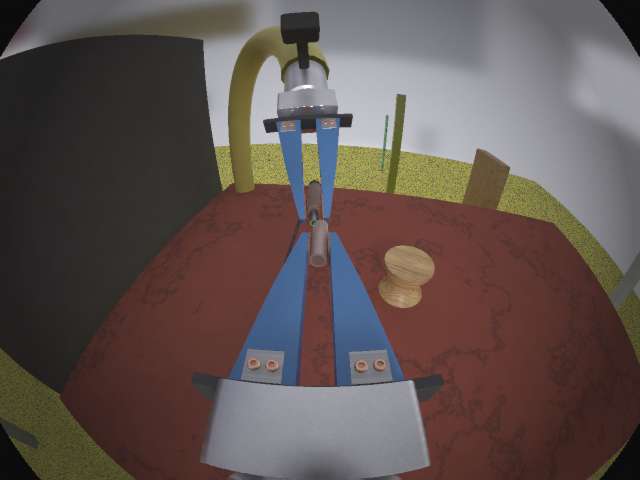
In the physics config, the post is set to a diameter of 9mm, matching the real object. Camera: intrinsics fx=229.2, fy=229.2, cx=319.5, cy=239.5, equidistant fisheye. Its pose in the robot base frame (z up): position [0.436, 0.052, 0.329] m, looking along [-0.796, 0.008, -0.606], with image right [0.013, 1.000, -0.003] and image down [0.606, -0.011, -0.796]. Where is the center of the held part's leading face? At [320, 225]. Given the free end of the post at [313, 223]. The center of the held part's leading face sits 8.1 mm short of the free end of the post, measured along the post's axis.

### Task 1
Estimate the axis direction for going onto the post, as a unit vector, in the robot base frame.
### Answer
[-1.00, 0.00, -0.10]
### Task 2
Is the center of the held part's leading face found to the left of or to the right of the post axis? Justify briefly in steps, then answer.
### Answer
Leading end at [320, 225], post at [313, 223]
Gap along the axis ≈ 8.1 mm
Pushed straight on, it lands at [320, 221]
Its miss has a component of 6.5 px right
Scale that way ≈ 1.1 px/mm
Offset = 6.5 / 1.1 = 5.9 mm
Answer: right
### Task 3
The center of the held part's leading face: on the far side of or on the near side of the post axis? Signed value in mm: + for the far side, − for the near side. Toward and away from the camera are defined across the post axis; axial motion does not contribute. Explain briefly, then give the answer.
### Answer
Leading end at [320, 225], post at [313, 223]
Gap along the axis ≈ 8.1 mm
Pushed straight on, it lands at [320, 221]
Its miss has a component of 1.5 px to the near side
Scale that way ≈ 0.97 px/mm
Offset = 1.5 / 0.97 = 1.5 mm
Answer: -1.5
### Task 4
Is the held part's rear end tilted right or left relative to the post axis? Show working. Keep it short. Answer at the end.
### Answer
Leading end at [320, 225]
30 mm back along its center line: [318, 247]
If it were straight, that would be at [321, 244]
The difference has a component of 2.1 px left
At about 1.3 px/mm, that's 2.1 / 1.3 = 1.6 mm
Its rear end leans asin(1.6 / 30) = 3° that way, so its leading end points right
Answer: left
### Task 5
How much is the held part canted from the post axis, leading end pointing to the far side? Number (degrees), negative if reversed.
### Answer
-5
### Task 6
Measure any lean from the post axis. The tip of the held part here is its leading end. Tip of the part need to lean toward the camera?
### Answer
No
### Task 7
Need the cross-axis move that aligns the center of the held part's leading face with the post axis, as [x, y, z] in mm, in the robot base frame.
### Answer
[0.1, -6.0, -1.5]
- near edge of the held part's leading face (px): [320, 219]
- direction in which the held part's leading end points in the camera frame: [0.04, -0.60, 0.80]
